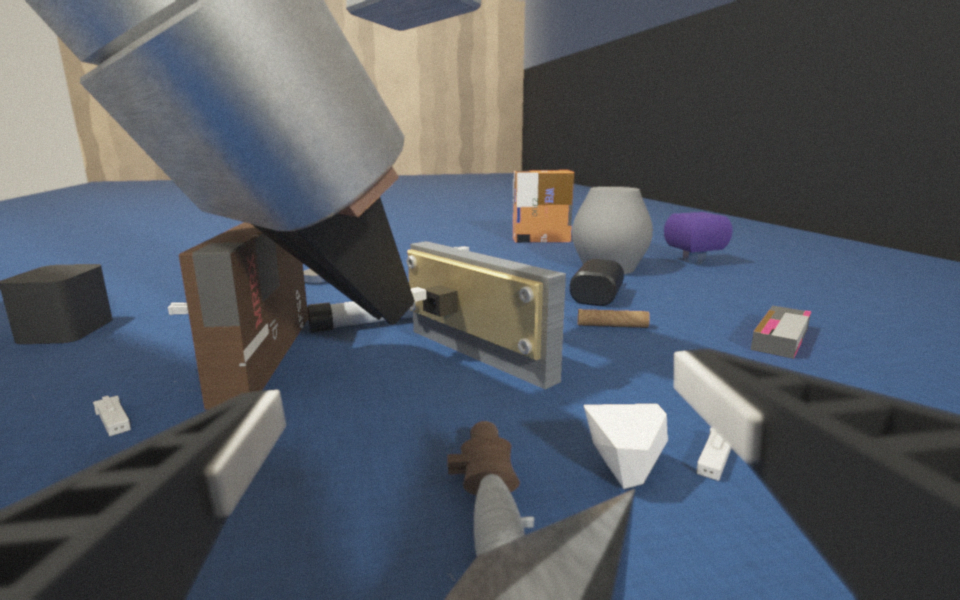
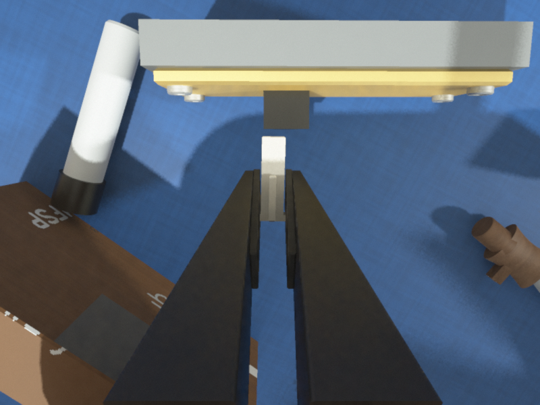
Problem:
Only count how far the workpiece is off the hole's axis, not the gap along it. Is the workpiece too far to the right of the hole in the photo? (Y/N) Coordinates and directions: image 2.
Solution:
N
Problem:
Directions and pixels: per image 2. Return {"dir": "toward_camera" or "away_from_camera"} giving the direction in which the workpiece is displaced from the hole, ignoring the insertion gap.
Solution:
{"dir": "toward_camera"}
